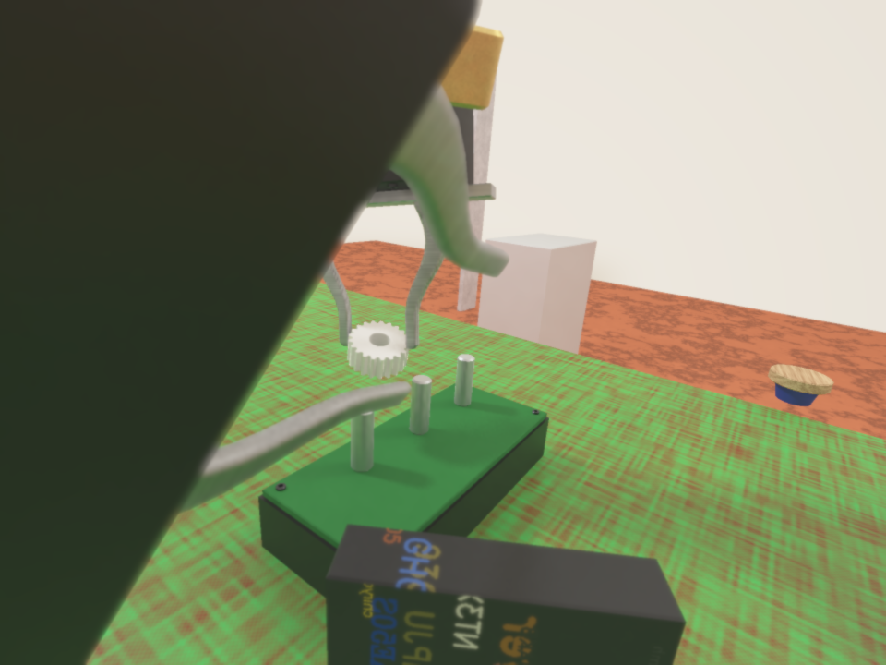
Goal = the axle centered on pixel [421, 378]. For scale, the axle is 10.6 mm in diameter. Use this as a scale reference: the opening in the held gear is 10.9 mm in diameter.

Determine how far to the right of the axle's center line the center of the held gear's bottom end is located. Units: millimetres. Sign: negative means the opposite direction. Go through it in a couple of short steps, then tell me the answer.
Leading end at [377, 358], axle at [421, 378]
Gap along the axis ≈ 10.1 mm
Pushed straight on, it lands at [376, 375]
Its miss has a component of 45.1 px to the left
Scale that way ≈ 1.89 px/mm
Offset = 45.1 / 1.89 = 23.9 mm
Answer: -23.9

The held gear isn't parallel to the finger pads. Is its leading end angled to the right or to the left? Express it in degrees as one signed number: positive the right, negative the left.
-20

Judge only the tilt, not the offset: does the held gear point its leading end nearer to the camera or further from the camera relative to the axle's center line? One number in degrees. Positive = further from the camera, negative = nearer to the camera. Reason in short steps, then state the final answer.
If it were straight, the held gear would be seen about 68° from end-on
It's seen about 49° from end-on
Its upper end leans 68 - 49 = 19° nearer to the camera, so its leading end points further from the camera
Answer: 19

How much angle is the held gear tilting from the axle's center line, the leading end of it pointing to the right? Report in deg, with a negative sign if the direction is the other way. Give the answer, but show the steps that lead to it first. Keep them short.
Leading end at [377, 358]
10 mm back along its center line: [379, 343]
If it were straight, that would be at [377, 340]
The difference has a component of 2.0 px to the right
At about 1.96 px/mm, that's 2.0 / 1.96 = 1.0 mm
Its upper end leans asin(1.0 / 10) = 6° that way, so its leading end points to the left
Answer: -6
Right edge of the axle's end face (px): [430, 378]
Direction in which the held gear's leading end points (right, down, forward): [-0.19, 0.78, 0.60]
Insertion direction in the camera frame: [-0.07, 0.95, 0.32]
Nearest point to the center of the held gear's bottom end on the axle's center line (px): [422, 360]
